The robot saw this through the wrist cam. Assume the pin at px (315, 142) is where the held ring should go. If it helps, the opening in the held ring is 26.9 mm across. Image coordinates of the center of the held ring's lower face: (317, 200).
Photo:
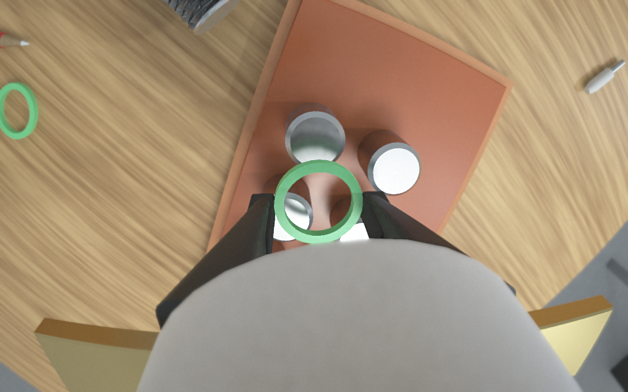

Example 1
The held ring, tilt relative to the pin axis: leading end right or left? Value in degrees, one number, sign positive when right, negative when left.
-1
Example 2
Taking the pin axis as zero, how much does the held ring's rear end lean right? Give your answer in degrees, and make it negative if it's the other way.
1
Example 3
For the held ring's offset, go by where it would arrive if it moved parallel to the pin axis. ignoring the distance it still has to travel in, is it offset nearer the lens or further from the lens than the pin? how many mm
further from the lens, 20.6 mm
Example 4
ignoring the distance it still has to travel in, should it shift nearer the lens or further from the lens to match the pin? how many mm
nearer the lens, 20.6 mm
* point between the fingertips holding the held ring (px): (318, 206)
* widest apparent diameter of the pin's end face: 51 px
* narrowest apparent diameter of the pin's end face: 49 px
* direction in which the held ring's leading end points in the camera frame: [-0.07, -0.40, 0.92]
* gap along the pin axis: 9.4 mm
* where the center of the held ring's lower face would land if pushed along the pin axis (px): (316, 191)
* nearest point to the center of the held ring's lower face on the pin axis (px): (317, 148)
